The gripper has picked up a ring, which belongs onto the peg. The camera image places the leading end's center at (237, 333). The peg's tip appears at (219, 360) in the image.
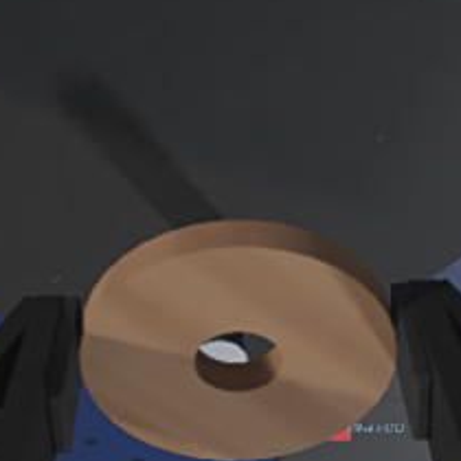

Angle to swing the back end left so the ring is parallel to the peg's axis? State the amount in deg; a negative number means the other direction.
0
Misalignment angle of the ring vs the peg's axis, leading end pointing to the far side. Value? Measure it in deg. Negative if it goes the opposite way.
-1
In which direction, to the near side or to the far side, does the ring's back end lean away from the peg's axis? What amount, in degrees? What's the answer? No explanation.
1 deg to the far side
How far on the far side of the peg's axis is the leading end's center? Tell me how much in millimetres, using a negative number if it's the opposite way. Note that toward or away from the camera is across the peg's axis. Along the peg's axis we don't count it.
-25
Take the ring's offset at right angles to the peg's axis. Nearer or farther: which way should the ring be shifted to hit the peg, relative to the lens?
Farther
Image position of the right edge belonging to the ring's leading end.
(391, 328)
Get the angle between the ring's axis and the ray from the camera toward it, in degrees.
47
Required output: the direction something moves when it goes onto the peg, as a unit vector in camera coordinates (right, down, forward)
[-0.01, -0.61, 0.79]
